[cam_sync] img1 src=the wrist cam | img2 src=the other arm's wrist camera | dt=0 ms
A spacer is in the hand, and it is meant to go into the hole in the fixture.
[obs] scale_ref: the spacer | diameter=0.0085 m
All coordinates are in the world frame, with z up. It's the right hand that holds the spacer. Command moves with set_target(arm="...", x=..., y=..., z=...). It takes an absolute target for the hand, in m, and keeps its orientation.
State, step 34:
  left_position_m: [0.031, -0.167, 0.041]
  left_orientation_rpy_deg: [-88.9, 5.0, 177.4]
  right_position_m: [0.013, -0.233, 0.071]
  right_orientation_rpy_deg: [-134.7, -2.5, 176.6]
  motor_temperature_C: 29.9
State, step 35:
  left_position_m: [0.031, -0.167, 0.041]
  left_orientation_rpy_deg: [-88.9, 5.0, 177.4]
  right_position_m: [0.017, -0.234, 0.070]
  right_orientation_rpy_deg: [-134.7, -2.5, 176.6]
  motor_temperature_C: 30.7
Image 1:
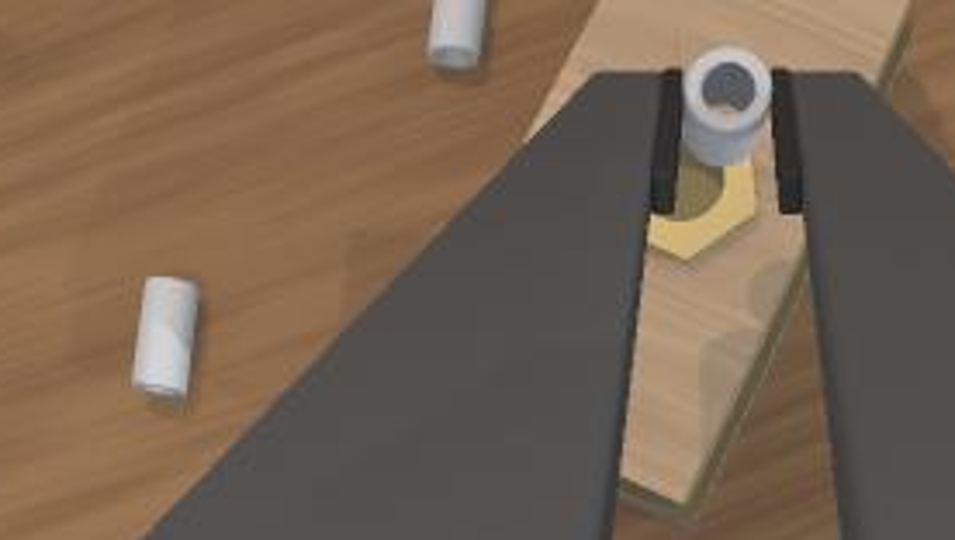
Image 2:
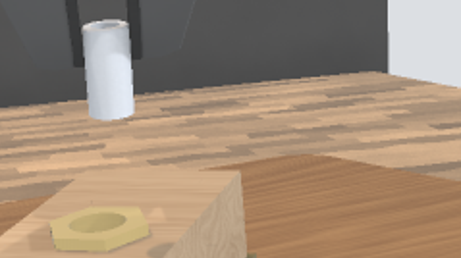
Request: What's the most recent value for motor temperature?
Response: 30.7 C

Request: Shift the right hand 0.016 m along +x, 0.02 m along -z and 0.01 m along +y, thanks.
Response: set_target(arm="right", x=0.033, y=-0.224, z=0.050)
